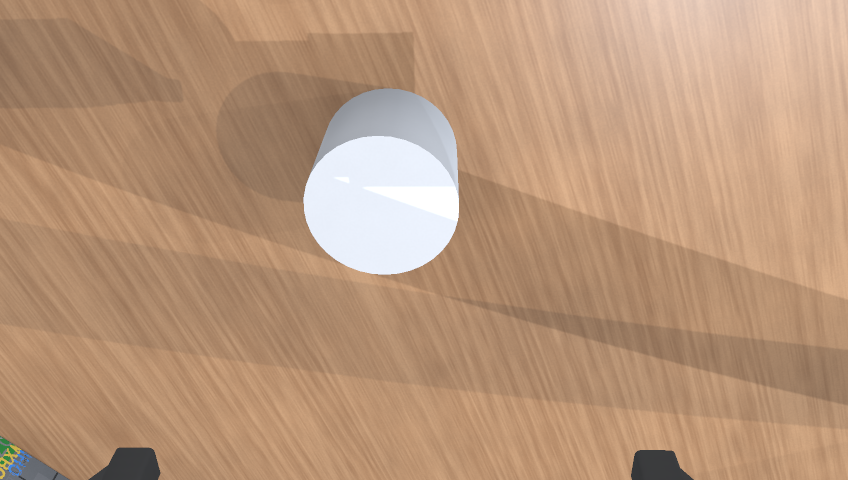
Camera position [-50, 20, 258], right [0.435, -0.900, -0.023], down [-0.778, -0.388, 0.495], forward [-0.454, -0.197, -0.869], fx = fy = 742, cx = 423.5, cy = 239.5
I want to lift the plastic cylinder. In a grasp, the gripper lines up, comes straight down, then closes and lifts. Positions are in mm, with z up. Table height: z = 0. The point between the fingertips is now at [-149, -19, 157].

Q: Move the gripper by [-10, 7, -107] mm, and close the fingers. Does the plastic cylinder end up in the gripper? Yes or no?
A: No

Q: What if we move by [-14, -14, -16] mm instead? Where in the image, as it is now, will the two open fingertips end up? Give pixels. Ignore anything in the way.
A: [228, 468] and [636, 470]

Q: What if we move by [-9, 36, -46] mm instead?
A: [67, 289] and [440, 289]
